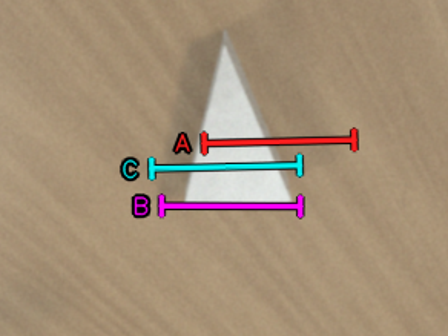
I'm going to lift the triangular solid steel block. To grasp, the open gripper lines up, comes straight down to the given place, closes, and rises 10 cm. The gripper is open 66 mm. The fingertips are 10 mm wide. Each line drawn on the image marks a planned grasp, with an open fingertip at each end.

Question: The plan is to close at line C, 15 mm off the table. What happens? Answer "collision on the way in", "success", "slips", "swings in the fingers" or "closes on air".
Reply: success
